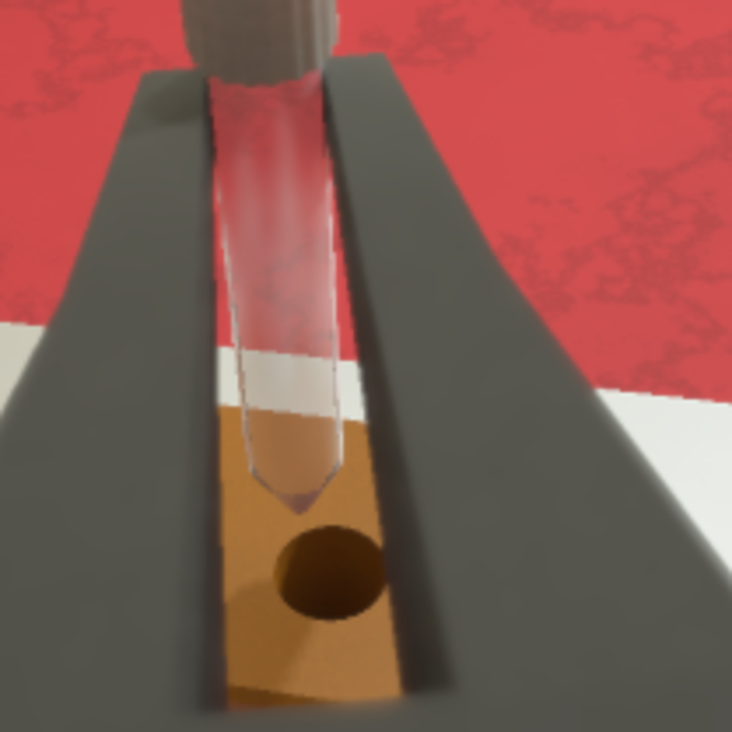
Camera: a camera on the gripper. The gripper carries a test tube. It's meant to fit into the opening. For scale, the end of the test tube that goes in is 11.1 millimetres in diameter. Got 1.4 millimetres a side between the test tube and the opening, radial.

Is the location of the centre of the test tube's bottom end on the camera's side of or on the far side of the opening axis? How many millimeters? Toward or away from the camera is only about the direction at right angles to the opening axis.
far side, 2 mm
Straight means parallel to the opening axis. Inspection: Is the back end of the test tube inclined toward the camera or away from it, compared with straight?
The back end is inclined 6° toward the camera.
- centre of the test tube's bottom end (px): (298, 504)
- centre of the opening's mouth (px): (330, 572)
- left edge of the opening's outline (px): (273, 576)
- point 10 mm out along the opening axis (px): (327, 516)
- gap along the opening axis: 10 mm
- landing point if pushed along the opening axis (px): (302, 559)
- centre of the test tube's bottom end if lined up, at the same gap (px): (327, 517)
